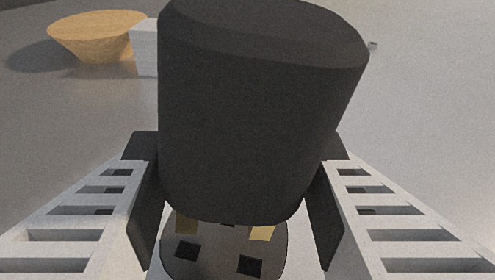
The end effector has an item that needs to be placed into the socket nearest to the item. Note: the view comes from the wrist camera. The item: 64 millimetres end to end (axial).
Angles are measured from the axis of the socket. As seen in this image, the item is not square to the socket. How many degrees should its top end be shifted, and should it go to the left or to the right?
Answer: 9 degrees, to the left
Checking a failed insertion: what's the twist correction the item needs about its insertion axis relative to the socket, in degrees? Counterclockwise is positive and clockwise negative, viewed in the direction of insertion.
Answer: -13°
